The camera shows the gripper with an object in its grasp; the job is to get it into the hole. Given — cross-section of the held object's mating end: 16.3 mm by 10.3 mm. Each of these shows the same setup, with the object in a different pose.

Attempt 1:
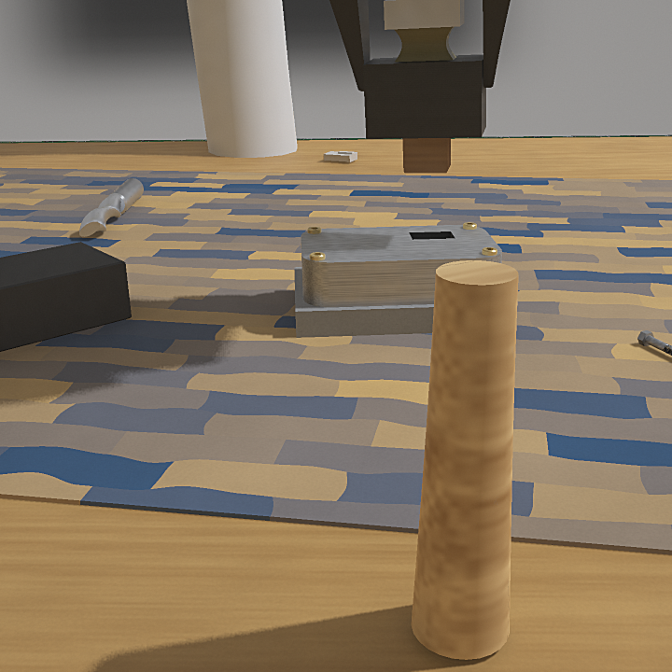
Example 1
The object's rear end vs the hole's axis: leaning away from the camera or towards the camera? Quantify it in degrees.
towards, 2°
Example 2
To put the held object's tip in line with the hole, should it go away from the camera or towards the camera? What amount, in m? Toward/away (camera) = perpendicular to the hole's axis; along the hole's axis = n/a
away, 0.0032 m
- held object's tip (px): [427, 170]
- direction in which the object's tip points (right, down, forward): [0.06, 0.91, 0.41]
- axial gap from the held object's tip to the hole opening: 0.0260 m

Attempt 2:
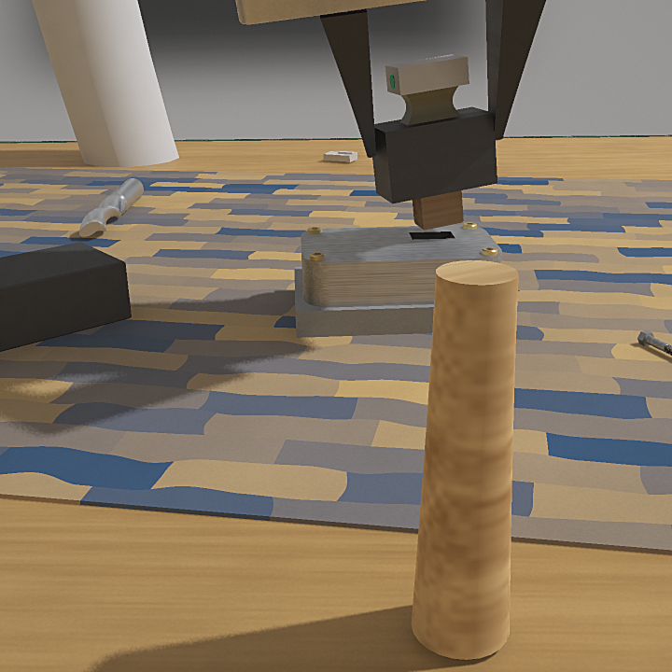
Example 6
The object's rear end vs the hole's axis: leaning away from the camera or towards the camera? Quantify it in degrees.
towards, 2°
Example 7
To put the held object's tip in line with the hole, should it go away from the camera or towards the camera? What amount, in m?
away, 0.0016 m
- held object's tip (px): [438, 223]
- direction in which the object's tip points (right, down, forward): [0.12, 0.91, 0.40]
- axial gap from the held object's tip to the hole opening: 0.0052 m

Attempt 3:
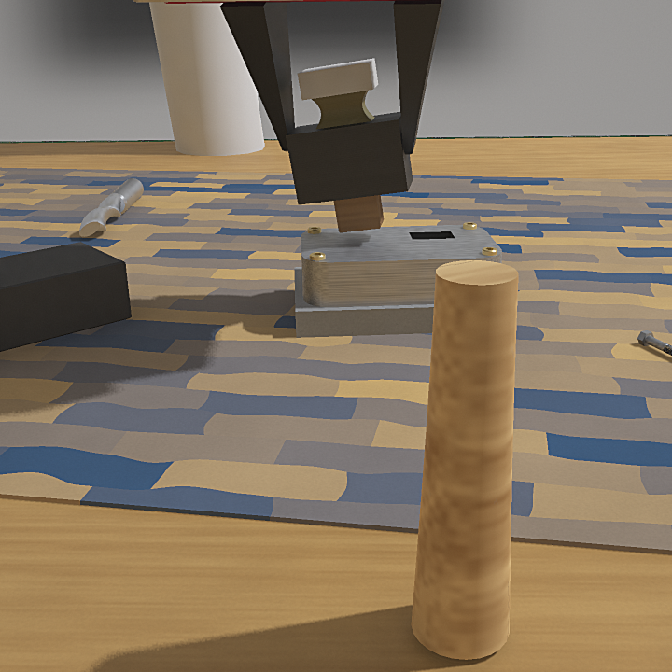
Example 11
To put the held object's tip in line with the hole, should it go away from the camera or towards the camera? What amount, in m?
away, 0.0039 m
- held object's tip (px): [361, 227]
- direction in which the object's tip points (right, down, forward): [0.16, 0.92, 0.37]
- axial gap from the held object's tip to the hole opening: 0.0042 m

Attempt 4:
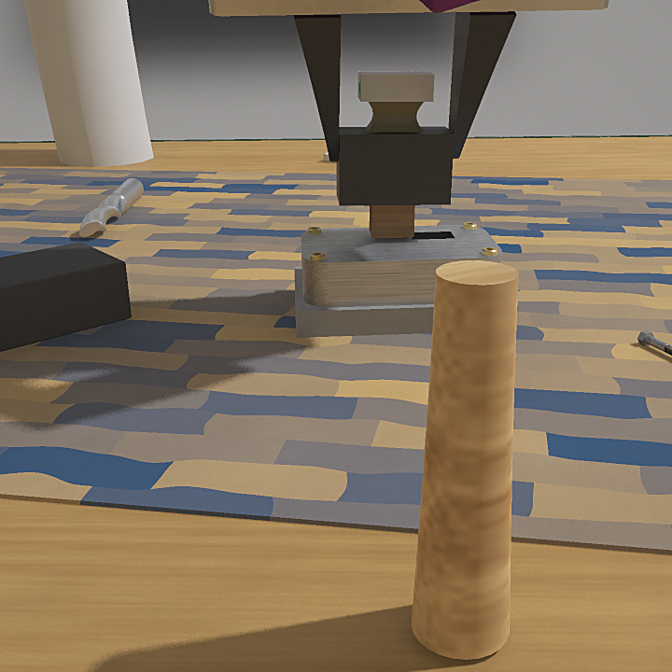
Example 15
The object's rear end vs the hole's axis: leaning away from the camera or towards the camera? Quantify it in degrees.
0°
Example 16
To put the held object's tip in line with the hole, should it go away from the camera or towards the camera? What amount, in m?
away, 0.0020 m
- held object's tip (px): [391, 234]
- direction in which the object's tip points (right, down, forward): [0.00, 0.93, 0.38]
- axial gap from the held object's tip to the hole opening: 0.0008 m

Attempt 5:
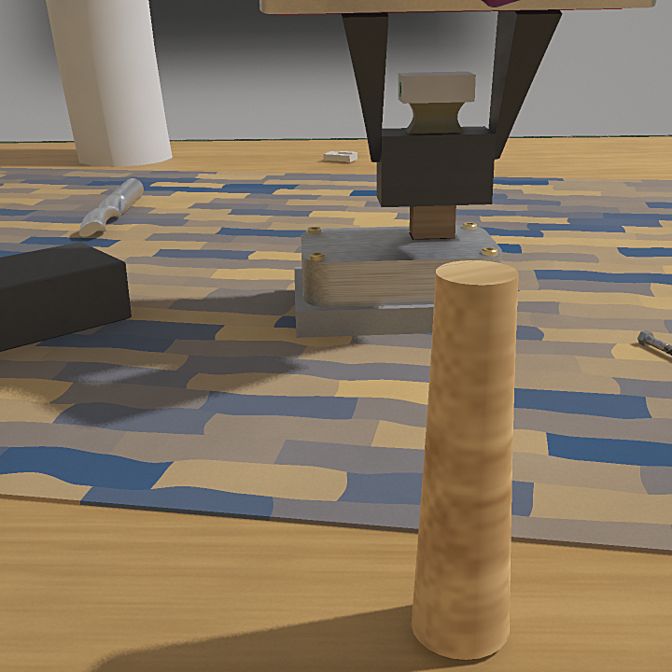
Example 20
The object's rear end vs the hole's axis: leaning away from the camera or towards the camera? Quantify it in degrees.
0°
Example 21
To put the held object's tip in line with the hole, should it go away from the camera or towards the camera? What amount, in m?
0.0000 m
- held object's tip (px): [431, 235]
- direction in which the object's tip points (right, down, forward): [0.01, 0.93, 0.38]
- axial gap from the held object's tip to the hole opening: 0.0001 m

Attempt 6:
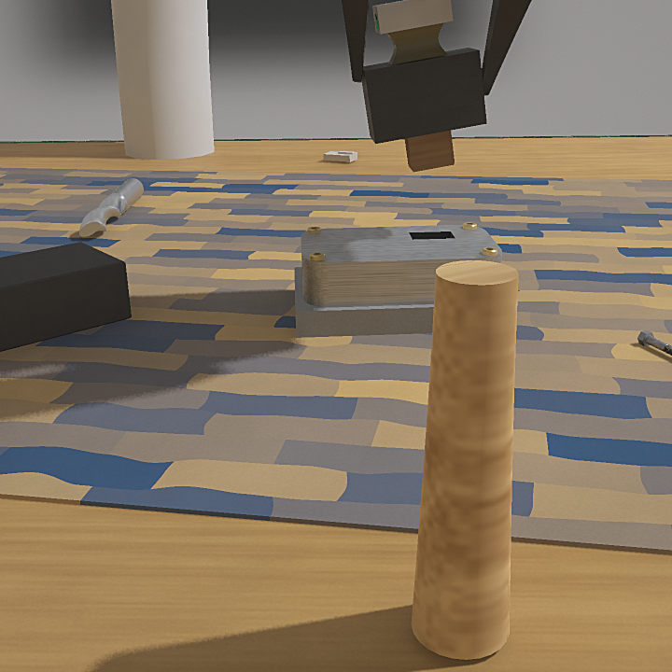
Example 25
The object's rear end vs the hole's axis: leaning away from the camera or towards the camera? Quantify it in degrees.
towards, 1°
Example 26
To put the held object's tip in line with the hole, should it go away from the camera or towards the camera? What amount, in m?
towards, 0.0045 m
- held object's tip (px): [431, 166]
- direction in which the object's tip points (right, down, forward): [0.17, 0.91, 0.37]
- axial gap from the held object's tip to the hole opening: 0.0260 m

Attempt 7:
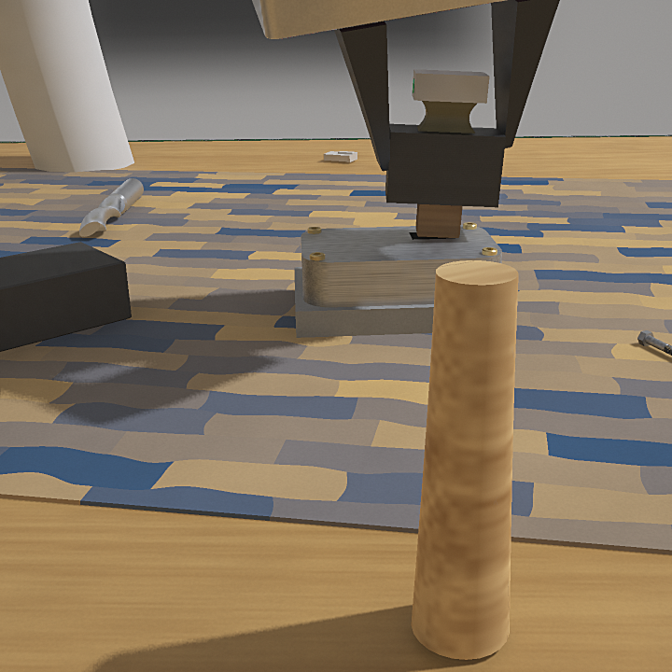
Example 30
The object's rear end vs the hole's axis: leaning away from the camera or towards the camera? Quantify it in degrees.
towards, 1°
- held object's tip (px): [437, 233]
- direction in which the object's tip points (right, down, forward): [-0.04, 0.92, 0.39]
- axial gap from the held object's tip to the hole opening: 0.0006 m

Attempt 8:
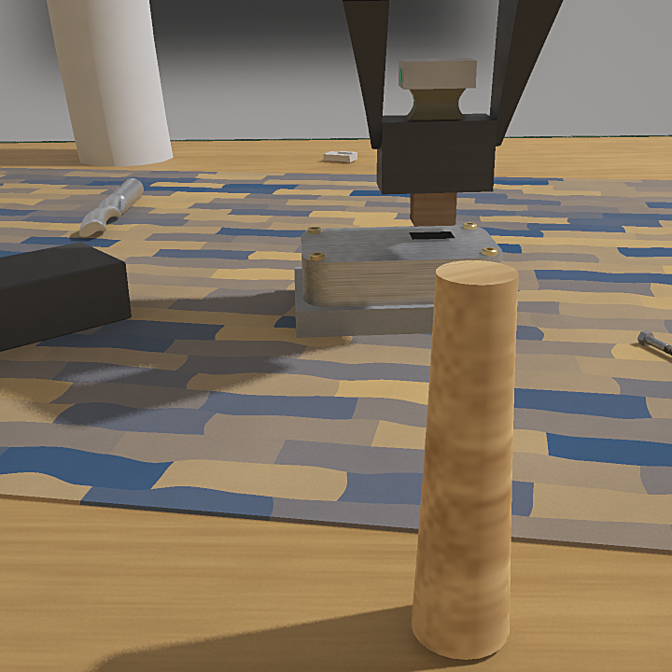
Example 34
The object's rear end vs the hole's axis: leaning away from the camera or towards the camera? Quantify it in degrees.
0°
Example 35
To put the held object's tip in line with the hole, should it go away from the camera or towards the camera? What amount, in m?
0.0000 m
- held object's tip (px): [432, 222]
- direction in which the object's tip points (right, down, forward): [0.01, 0.93, 0.38]
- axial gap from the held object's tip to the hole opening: 0.0050 m
